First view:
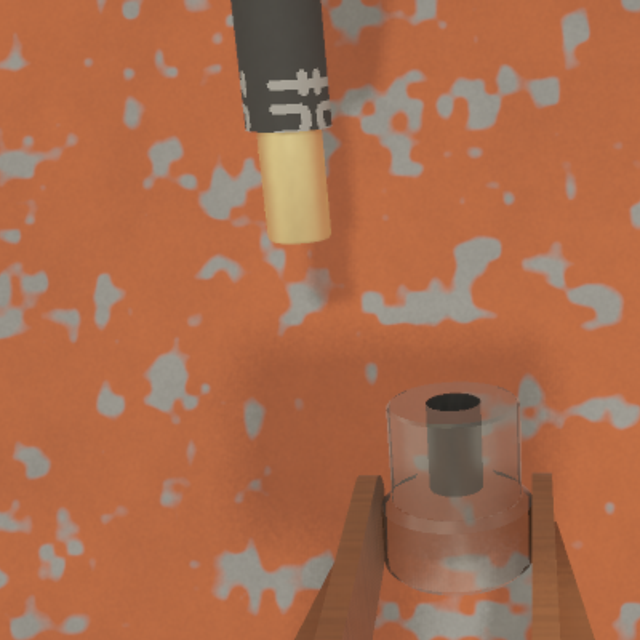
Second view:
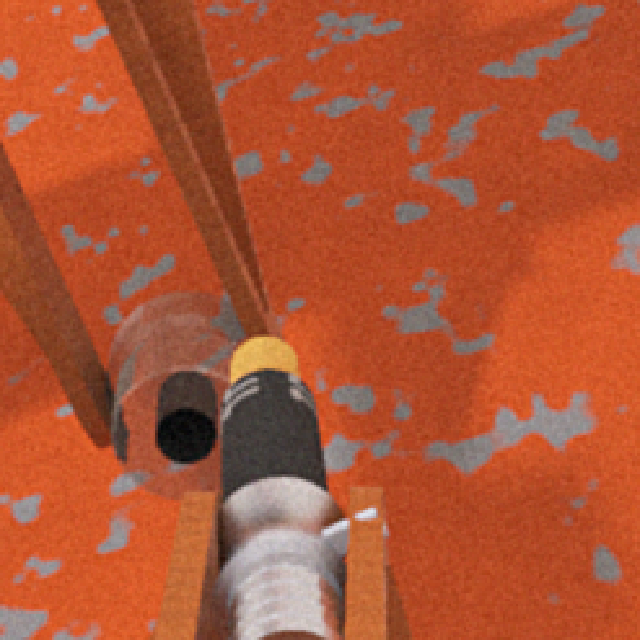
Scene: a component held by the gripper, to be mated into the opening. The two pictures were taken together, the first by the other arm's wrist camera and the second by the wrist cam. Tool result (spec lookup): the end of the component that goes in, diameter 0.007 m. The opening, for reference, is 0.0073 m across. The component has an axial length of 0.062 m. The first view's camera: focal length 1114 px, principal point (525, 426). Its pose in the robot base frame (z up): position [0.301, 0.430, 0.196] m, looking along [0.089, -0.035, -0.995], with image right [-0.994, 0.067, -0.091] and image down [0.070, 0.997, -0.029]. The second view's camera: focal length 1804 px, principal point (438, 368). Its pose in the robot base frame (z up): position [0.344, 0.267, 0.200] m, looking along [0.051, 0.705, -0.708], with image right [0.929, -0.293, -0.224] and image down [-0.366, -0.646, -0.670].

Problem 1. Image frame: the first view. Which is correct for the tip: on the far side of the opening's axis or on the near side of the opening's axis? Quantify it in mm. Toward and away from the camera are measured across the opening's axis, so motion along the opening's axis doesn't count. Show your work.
The first view: tip at (300, 237), opening at (453, 401)
The second view: tip at (264, 367), opening at (186, 436)
Let g be the gap along the axis, d the offset away from the first view's camera, and s the offset to the right in the first view
s ≈ -17.2 mm
In the first view it looks 19.3 mm out along the axis: 0.94 g + 0.33 d + 0.02 s = 19.3
In the second view it looks -7.4 mm out along the axis: 0.4 g + 0.75 d + 0.53 s = -7.4
Solving: g = 24.7 mm, d = -10.9 mm
Final answer: near side, 10.9 mm

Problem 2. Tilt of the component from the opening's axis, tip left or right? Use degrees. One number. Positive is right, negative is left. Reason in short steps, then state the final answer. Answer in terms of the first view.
Tip at (300, 237)
20 mm back along its center line: (281, 52)
If it were straight, that would be at (283, 51)
The difference has a component of 2.2 px left
At about 9.51 px/mm, that's 2.2 / 9.51 = 0.2 mm
Its tail end leans asin(0.2 / 20) = 1° that way, so its tip points right
Final answer: 1

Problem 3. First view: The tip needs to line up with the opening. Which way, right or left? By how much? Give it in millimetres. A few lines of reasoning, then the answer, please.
Tip at (300, 237), opening at (453, 401)
Gap along the axis ≈ 24.7 mm
Pushed straight in, it lands at (318, 440)
Its miss has a component of 136.9 px left
Scale that way ≈ 7.95 px/mm
Offset = 136.9 / 7.95 = 17.2 mm
Final answer: right, 17.2 mm

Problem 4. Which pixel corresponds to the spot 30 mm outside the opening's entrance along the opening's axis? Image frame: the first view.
(443, 171)

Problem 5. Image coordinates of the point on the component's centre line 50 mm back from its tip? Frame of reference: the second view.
(285, 602)

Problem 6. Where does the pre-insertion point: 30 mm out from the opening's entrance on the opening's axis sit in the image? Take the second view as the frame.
(181, 553)

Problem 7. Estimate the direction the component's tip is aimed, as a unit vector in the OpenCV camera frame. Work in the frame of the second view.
[-0.12, -0.36, 0.92]

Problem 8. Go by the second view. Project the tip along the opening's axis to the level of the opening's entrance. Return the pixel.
(260, 288)

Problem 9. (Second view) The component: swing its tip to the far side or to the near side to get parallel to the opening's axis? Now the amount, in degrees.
0 degrees
